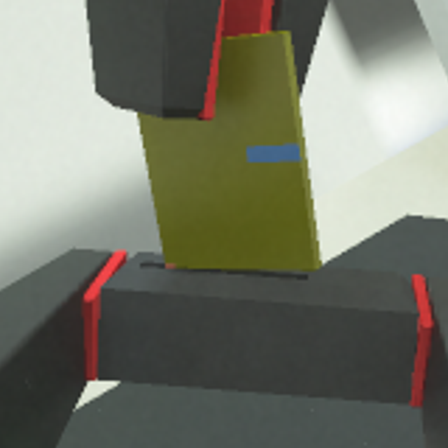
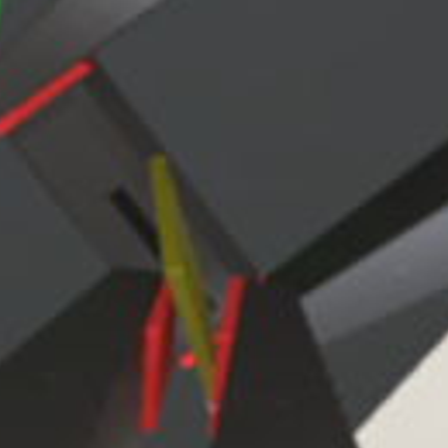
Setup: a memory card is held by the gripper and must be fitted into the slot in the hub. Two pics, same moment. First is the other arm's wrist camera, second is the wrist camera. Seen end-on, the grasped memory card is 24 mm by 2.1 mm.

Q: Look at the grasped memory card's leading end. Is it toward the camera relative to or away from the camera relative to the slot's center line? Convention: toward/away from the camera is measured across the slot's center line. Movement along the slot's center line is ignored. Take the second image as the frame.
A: Toward

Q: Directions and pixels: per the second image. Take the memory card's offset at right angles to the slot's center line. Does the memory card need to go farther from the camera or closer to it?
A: Farther from the camera, by 6.0 mm.

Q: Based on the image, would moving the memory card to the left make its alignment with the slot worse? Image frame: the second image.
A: No

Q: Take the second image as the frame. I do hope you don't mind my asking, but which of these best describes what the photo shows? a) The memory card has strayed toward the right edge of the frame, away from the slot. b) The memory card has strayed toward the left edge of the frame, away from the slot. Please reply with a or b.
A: a

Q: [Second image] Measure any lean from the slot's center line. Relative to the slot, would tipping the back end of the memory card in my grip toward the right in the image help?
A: No

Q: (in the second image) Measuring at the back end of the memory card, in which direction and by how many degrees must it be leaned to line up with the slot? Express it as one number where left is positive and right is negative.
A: +12.0°

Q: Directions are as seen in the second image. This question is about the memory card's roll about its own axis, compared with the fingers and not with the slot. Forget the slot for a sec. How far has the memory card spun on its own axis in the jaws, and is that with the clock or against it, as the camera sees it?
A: 18.1 degrees against the clock

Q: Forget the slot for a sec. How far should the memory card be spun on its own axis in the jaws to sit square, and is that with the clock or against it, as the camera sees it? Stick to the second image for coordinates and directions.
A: 18.1 degrees with the clock

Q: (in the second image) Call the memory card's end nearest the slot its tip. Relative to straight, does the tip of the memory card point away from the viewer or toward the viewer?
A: toward

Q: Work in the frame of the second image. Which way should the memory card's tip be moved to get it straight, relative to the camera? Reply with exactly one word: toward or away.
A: away

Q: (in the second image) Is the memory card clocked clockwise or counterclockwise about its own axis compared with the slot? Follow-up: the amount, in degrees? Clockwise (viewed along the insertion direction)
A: Clockwise, 21.2 degrees
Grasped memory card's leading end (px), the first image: [241, 267]
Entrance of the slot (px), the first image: [224, 270]
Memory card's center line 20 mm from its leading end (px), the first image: [219, 129]
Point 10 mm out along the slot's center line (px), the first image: [228, 204]
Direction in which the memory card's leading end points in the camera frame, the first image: [0.12, 0.96, 0.25]
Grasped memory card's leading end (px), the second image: [178, 225]
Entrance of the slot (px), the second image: [163, 252]
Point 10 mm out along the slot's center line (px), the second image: [155, 280]
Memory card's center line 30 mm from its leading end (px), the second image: [198, 340]
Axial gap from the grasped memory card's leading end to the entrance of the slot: 2.2 mm
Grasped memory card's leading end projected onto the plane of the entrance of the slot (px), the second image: [179, 219]
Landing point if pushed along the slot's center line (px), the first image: [240, 282]

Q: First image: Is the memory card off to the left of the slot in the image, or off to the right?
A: It's off to the right.

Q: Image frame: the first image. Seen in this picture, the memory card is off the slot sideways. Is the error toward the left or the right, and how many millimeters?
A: Toward the right, 2.4 mm
